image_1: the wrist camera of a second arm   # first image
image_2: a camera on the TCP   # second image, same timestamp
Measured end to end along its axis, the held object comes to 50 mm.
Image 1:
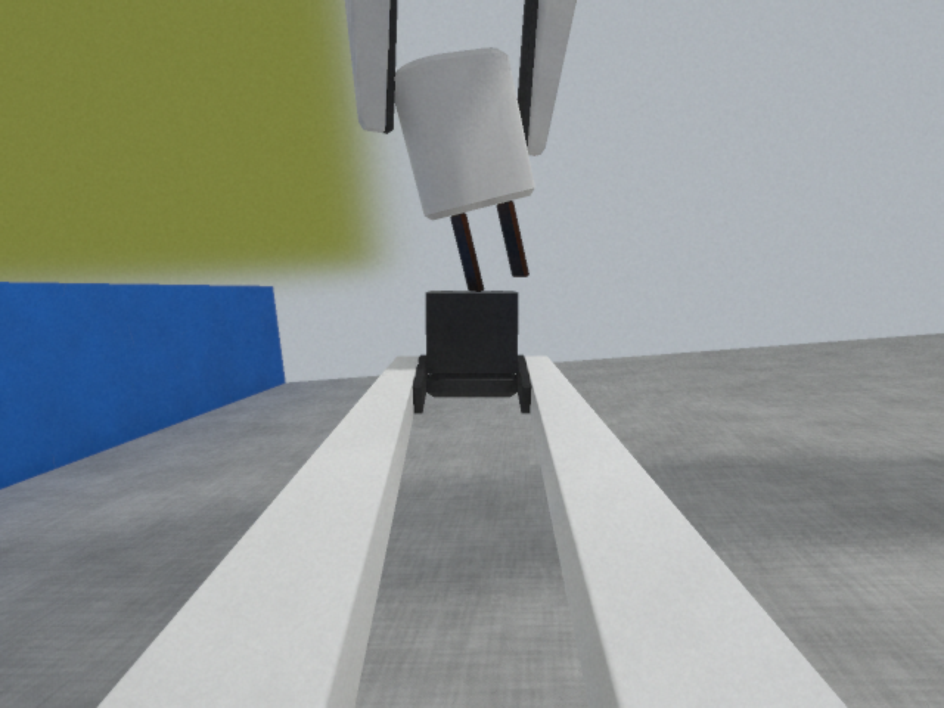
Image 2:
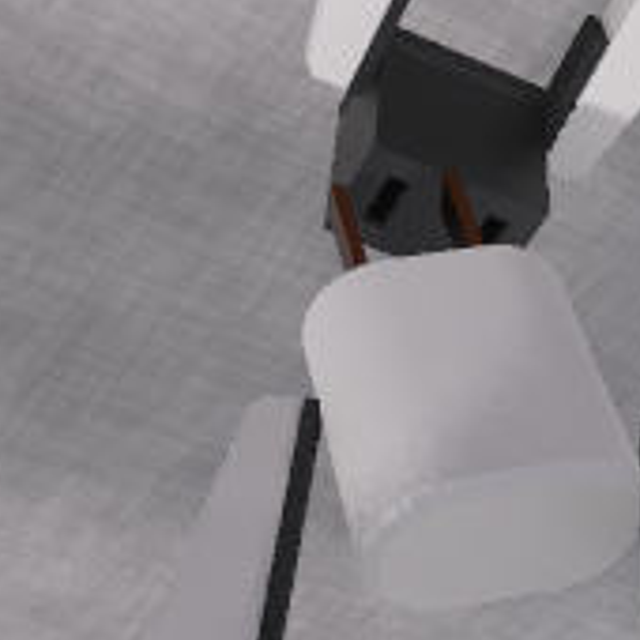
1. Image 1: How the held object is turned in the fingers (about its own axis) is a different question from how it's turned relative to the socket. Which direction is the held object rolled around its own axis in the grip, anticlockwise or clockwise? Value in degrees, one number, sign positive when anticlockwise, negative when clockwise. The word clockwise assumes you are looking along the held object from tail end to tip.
0

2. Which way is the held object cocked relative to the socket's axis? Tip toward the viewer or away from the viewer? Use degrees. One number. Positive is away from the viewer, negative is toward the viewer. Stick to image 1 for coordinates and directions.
7

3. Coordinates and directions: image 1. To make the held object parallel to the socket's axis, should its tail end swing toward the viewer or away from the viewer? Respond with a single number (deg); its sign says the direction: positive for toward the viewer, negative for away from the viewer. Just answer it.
-7

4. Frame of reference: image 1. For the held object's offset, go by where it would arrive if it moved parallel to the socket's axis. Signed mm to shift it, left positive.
6.7 mm

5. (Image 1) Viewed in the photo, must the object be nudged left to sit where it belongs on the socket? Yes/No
Yes

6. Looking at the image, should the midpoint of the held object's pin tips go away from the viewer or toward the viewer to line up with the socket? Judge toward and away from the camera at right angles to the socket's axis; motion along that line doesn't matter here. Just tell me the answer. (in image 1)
away

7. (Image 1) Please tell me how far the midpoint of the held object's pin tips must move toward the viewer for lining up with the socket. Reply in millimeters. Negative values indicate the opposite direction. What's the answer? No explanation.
-2.6

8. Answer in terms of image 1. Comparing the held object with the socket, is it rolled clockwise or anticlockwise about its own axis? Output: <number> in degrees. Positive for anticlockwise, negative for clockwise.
24

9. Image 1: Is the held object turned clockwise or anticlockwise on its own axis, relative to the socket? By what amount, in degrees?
anticlockwise, 24°
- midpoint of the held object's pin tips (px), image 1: x=499, y=284
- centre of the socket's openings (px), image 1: x=471, y=291
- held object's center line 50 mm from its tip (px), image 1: x=448, y=65
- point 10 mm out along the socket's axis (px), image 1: x=471, y=251
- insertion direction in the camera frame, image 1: [0.00, 0.99, 0.14]
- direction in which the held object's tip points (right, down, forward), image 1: [0.24, 0.94, 0.26]
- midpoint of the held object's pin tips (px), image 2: x=392, y=196
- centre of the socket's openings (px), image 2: x=435, y=222
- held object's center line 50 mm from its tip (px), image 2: x=510, y=543
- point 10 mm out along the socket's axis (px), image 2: x=432, y=281
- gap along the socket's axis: 2.0 mm
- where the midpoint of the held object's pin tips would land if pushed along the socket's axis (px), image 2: x=393, y=185
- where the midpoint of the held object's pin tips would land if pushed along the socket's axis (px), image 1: x=499, y=292

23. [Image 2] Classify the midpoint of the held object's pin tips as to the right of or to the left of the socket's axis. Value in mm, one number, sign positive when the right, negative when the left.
-5.1

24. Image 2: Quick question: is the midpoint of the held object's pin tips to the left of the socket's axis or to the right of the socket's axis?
left
